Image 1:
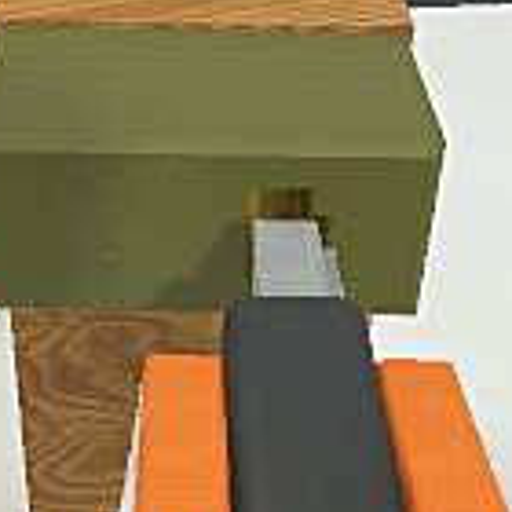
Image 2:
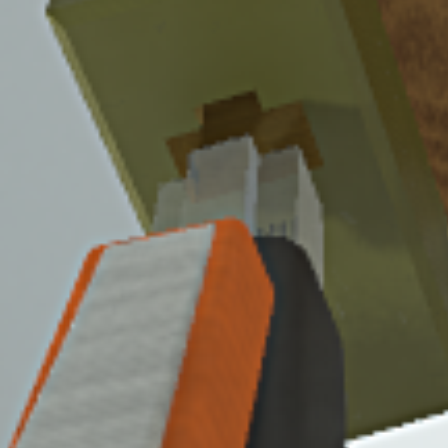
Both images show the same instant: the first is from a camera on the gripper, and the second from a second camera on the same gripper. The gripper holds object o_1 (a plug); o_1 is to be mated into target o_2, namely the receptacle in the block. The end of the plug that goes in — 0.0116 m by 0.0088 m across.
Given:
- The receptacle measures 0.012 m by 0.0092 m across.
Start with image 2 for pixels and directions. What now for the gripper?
It's lined up and straight, so guide it straight in.

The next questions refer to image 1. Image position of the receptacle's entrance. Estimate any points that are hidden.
x=278, y=235

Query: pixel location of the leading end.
x=281, y=265

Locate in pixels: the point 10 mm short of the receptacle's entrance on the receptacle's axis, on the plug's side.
x=284, y=285

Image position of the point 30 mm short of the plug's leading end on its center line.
x=302, y=456

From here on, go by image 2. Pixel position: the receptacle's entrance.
x=245, y=152

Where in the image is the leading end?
x=242, y=195

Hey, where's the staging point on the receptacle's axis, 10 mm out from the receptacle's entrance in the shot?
x=239, y=224

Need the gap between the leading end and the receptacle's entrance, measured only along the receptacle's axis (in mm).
6 mm

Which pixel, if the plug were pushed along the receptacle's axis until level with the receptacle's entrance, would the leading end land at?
x=245, y=152

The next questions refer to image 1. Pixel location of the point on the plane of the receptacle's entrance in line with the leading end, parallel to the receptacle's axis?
x=278, y=235
